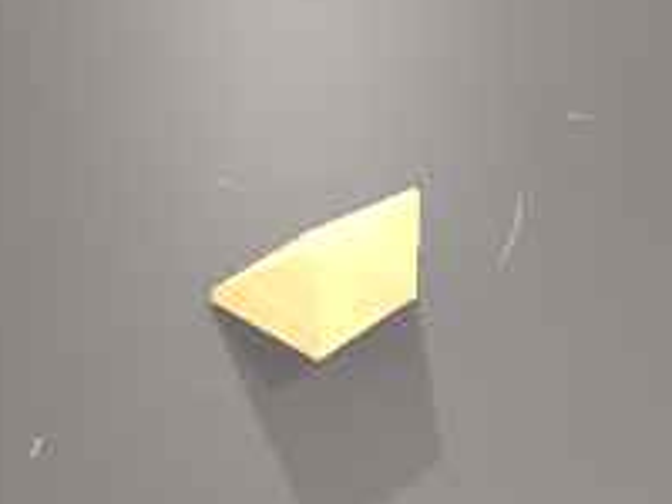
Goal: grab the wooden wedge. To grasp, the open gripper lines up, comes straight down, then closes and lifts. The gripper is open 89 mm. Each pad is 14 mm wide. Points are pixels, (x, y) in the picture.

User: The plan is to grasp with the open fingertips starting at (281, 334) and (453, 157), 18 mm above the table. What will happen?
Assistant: It's held firmly, and lifts cleanly.
